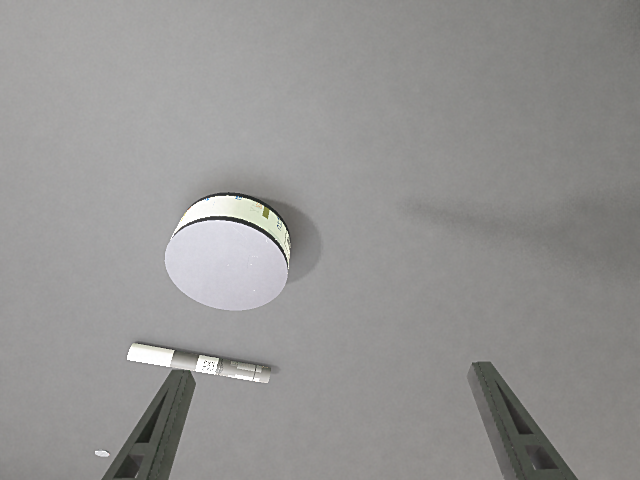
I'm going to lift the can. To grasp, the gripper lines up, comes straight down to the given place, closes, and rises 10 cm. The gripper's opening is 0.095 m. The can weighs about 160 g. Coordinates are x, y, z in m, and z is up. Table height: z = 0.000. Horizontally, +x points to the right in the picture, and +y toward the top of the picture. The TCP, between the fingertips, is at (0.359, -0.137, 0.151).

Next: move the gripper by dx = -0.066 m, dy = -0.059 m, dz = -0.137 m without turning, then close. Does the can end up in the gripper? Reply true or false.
true

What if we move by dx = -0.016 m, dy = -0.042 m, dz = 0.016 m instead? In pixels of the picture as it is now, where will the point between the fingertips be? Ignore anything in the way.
(287, 472)

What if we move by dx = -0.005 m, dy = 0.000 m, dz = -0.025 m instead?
(315, 316)

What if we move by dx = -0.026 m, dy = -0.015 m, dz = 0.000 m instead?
(259, 396)

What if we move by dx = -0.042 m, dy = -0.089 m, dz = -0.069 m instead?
(260, 353)

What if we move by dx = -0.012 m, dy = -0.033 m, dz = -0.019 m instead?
(300, 375)

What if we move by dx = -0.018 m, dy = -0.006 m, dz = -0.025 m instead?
(284, 325)
